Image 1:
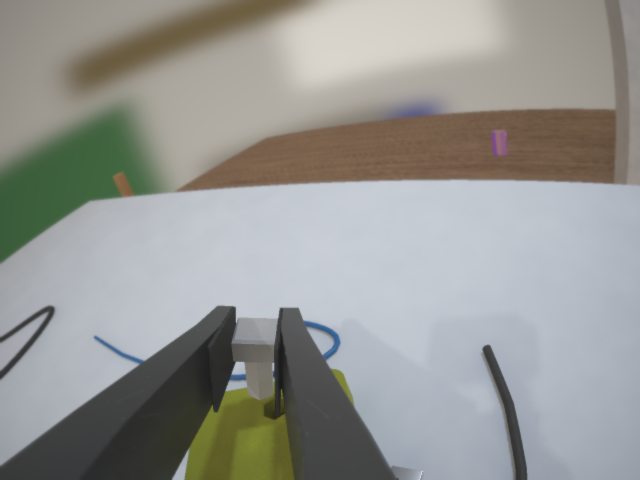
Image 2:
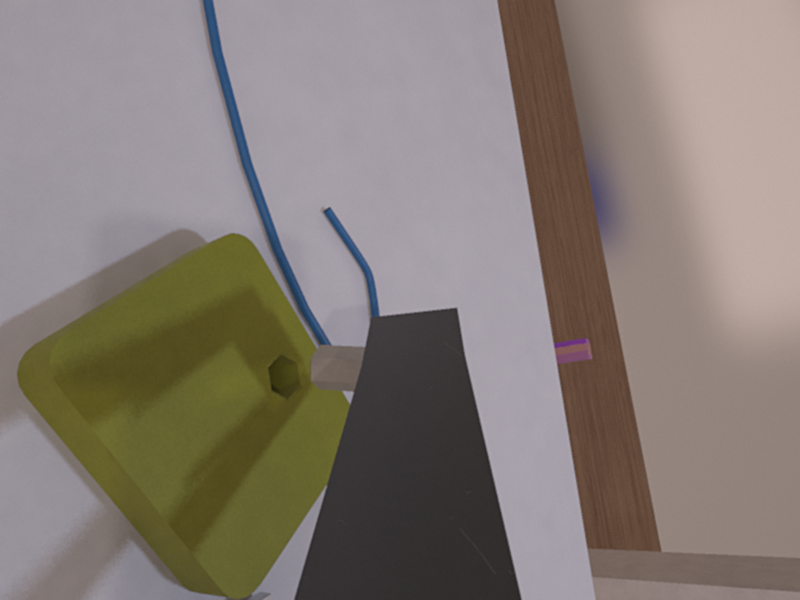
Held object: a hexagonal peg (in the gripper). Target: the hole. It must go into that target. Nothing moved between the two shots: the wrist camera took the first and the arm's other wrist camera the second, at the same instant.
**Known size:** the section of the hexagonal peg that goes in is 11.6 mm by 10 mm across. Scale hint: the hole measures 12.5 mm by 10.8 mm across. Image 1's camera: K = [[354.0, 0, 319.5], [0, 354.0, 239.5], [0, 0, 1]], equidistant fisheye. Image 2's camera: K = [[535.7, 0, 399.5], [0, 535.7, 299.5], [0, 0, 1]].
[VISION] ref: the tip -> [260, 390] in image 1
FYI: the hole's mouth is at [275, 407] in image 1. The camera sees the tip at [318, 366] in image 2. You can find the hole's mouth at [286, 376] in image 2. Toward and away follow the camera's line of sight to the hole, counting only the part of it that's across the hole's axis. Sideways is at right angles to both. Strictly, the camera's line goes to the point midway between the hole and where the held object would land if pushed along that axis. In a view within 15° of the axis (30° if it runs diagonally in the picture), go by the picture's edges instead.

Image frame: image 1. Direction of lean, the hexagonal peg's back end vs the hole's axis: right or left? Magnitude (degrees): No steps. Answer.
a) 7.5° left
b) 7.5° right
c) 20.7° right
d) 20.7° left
c
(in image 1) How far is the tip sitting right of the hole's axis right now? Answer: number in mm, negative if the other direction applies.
-1.0
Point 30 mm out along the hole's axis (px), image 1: [246, 364]
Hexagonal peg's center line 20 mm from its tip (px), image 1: [258, 353]
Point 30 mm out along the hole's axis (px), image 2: [370, 359]
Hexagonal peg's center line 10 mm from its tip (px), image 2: [354, 369]
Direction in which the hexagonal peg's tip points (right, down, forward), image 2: [-0.95, -0.02, 0.31]
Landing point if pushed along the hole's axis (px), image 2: [283, 373]
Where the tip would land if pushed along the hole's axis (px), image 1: [272, 408]
